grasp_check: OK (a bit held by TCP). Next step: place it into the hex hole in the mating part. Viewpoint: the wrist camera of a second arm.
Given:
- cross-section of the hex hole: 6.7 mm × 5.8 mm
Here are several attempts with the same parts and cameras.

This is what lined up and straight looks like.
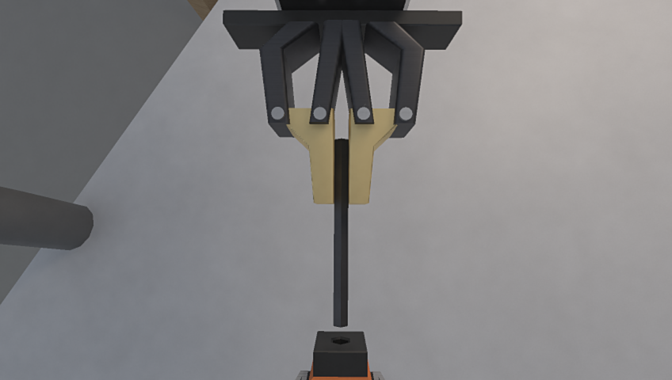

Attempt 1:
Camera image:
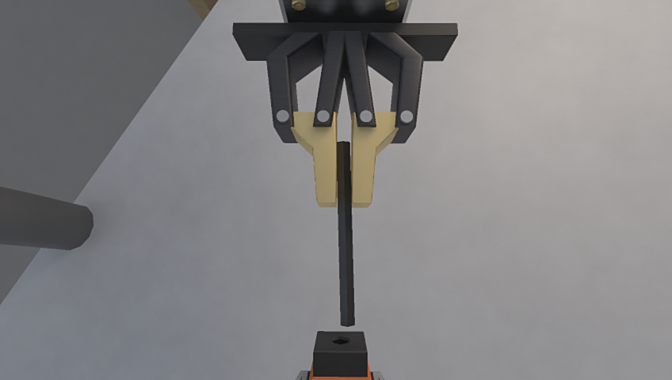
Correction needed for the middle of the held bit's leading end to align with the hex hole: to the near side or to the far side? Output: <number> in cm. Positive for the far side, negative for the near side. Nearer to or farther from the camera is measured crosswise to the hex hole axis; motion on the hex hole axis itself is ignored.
-0.2
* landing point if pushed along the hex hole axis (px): [347, 338]
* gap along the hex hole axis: 0.5 cm

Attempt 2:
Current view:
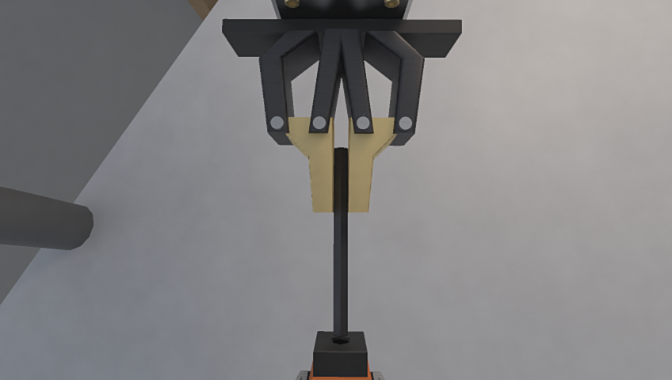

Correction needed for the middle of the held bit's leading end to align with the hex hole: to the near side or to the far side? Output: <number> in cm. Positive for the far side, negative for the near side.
0.0
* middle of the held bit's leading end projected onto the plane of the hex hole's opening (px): [340, 340]
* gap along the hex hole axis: 0.2 cm

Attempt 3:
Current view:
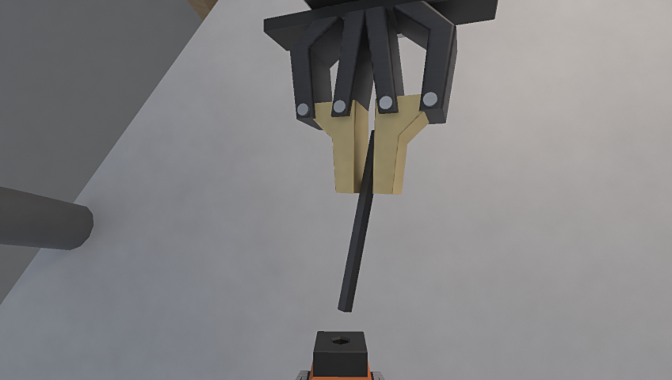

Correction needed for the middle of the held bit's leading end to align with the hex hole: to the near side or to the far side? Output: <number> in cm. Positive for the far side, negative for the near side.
-0.2
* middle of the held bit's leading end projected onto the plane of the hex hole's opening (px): [344, 338]
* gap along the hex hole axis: 1.1 cm

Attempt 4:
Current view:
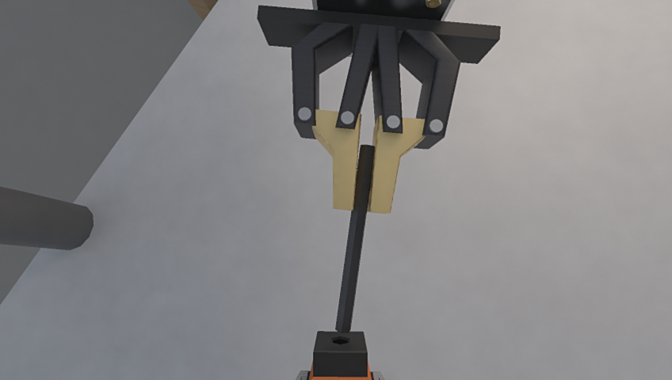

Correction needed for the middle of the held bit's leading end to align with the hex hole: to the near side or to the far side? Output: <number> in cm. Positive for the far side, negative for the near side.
-0.1
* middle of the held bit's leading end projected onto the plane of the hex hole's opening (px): [342, 339]
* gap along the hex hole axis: 0.3 cm

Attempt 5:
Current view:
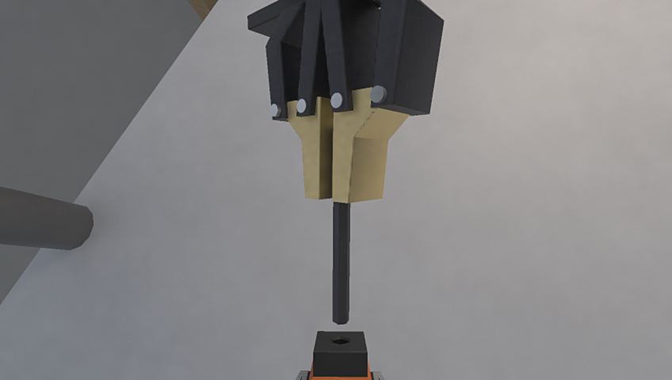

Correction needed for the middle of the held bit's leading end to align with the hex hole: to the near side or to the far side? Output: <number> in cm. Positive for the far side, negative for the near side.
0.2
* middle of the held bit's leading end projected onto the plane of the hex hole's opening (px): [340, 342]
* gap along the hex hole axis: 0.8 cm
